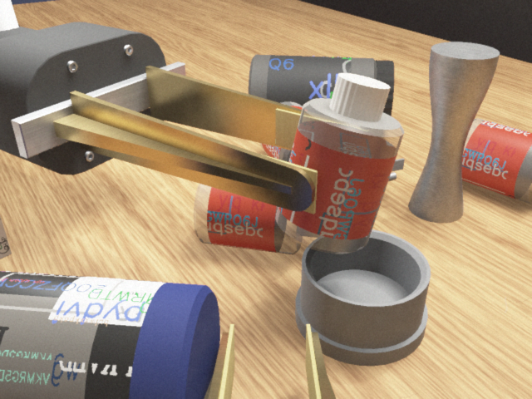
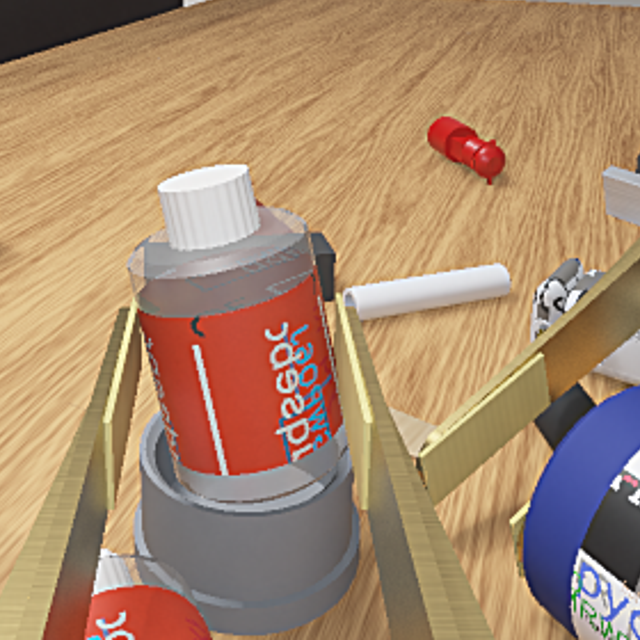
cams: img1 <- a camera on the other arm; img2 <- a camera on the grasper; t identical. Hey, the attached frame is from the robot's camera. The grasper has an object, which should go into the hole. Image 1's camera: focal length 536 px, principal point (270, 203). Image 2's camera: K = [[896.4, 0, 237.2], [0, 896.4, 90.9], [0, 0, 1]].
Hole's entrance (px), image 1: (365, 263)
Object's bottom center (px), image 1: (320, 231)
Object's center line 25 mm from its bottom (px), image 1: (337, 174)
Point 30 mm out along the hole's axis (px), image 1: (372, 198)
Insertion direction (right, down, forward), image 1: [0.00, 0.86, 0.51]
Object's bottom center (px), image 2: (263, 455)
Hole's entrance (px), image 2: (247, 441)
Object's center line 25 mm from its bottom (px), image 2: (239, 345)
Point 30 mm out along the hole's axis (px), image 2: (247, 326)
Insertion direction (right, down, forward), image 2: [0.00, 0.97, 0.24]
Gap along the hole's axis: 10.2 mm
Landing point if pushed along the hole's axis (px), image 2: (263, 496)
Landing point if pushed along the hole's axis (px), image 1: (319, 251)

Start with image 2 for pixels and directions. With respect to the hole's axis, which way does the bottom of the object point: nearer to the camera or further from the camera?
Nearer

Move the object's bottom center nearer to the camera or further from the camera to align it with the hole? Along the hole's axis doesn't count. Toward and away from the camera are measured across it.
Further

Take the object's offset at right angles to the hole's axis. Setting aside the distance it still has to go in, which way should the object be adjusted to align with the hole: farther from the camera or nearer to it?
Farther

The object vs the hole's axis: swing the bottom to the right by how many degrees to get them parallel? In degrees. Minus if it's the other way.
-12

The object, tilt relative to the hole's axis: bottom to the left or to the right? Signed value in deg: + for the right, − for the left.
+12

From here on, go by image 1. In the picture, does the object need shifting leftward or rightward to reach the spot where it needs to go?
It needs shifting rightward.

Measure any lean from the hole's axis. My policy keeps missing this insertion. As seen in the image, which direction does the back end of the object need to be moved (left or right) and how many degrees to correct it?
Left, 11 degrees
